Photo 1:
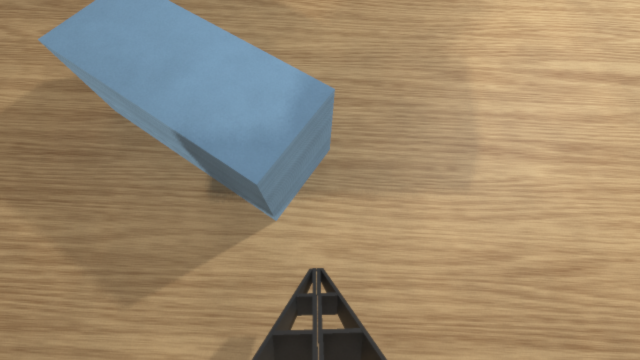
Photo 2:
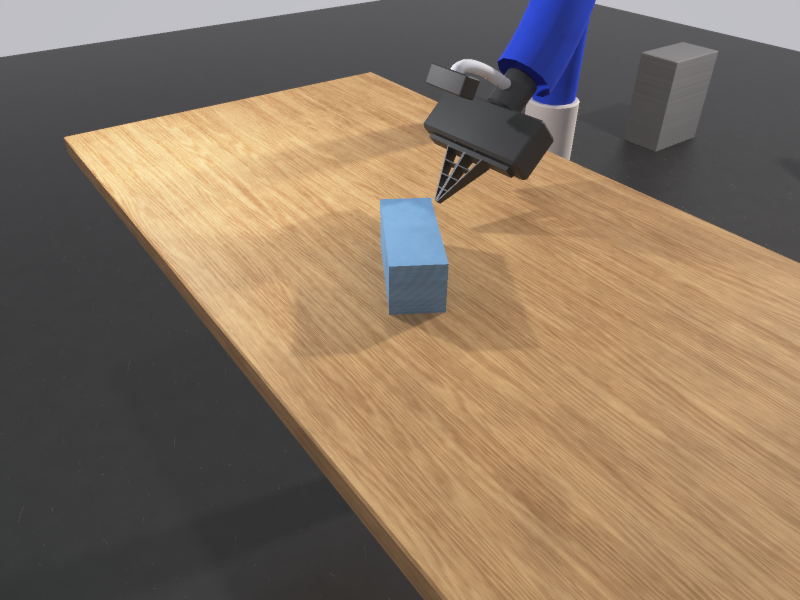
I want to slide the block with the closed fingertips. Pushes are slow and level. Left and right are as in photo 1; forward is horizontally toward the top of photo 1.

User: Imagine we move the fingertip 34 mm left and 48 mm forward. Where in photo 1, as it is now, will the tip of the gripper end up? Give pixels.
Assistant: [249, 174]

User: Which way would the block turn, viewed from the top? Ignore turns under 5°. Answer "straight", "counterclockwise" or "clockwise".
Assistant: straight
